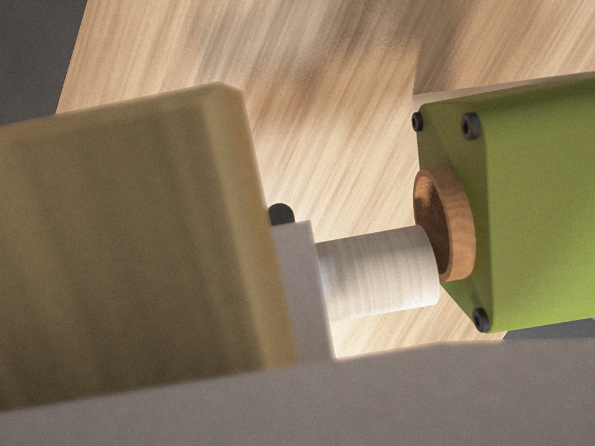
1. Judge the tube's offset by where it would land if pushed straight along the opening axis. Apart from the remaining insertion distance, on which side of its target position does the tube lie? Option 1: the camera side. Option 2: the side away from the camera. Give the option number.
2

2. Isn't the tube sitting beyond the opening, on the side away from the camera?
Yes

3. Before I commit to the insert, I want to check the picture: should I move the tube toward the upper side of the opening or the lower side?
Move it toward the upper side in the picture.

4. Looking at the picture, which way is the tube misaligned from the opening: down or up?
Down
